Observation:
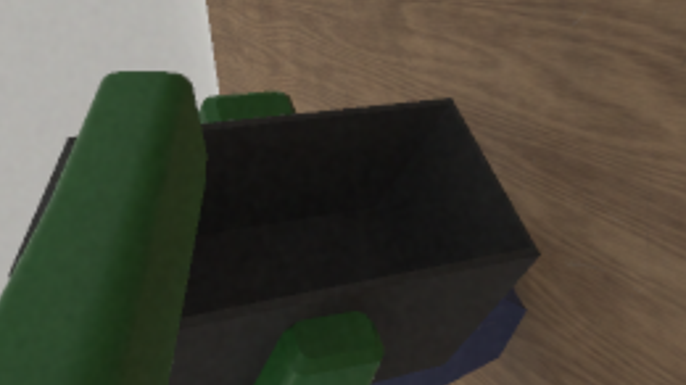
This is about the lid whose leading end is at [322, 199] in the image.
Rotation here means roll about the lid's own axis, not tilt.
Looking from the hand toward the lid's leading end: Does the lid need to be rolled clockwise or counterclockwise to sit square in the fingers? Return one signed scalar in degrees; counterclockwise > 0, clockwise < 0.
+6.3

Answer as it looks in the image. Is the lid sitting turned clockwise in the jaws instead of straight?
No

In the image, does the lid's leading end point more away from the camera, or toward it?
Toward

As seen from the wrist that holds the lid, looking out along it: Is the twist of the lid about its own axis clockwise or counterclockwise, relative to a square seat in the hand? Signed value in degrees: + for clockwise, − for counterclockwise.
+6.3

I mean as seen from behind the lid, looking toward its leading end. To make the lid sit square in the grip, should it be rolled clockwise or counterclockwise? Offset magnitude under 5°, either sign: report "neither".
Counterclockwise
